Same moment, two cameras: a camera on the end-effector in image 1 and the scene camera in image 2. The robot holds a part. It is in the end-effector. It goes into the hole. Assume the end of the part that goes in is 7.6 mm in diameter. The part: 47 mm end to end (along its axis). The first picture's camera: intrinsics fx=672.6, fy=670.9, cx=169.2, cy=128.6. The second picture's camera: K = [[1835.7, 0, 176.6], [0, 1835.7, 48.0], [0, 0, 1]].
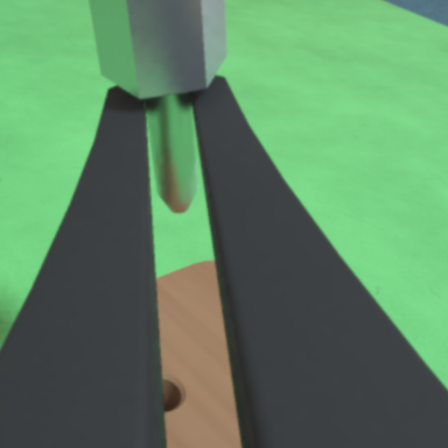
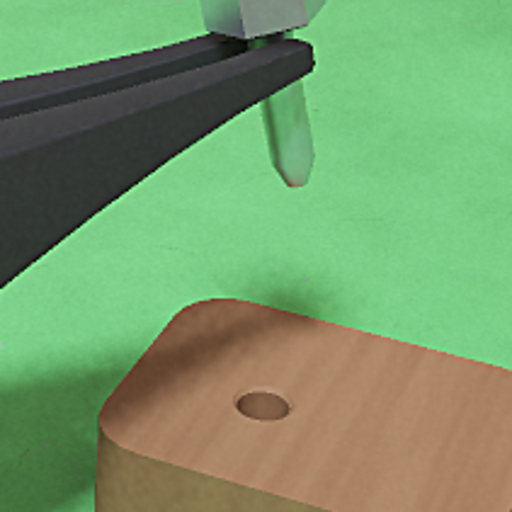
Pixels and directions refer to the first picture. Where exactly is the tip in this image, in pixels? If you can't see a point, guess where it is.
(179,206)
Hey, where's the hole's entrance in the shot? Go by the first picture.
(159,391)
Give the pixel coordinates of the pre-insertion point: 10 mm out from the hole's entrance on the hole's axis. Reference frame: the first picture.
(164,354)
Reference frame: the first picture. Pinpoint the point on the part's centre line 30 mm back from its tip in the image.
(164,63)
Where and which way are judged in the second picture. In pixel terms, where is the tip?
(297,182)
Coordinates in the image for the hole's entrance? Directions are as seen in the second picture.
(263,402)
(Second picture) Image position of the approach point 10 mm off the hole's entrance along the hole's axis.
(268,353)
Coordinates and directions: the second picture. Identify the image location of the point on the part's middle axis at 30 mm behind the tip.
(266,14)
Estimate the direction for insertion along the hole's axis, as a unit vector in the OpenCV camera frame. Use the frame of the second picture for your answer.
[-0.06, 0.92, 0.39]
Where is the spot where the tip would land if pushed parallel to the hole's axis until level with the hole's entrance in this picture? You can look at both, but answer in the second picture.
(276,397)
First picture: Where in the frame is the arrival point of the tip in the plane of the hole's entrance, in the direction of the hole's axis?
(158,381)
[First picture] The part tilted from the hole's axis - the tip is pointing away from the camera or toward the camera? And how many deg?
away, 11°
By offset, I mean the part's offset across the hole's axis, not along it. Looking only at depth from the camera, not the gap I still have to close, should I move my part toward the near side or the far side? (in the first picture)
Toward the near side.
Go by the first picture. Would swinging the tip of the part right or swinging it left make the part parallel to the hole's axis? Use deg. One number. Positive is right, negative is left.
-10
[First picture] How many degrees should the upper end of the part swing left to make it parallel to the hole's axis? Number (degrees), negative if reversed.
-10
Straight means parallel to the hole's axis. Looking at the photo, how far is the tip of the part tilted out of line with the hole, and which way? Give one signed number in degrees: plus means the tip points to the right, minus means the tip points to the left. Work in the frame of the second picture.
15°
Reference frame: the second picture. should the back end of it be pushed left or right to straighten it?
right
